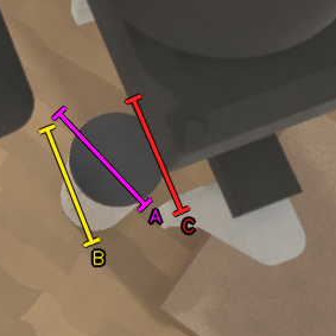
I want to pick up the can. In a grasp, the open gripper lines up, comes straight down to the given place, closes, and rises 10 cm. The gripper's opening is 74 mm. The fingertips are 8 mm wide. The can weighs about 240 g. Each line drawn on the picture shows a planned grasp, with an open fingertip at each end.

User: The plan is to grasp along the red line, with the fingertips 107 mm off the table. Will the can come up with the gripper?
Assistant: No
